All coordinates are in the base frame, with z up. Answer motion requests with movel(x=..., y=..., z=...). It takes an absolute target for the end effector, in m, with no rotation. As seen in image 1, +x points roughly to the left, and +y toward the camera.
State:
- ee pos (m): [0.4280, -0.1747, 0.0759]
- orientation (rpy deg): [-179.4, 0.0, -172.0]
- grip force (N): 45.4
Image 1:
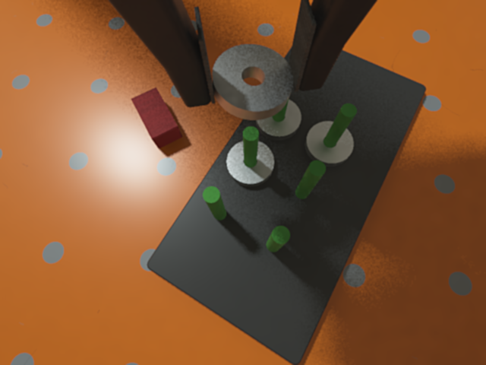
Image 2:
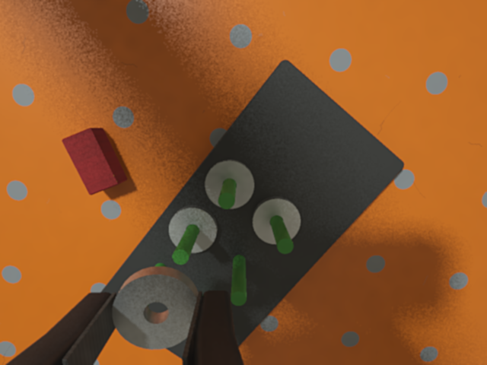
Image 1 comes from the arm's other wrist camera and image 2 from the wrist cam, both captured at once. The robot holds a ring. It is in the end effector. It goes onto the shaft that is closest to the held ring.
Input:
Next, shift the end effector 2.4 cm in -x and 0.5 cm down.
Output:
movel(x=0.4040, y=-0.1747, z=0.0709)

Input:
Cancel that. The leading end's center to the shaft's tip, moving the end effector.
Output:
movel(x=0.4279, y=-0.1747, z=0.0437)
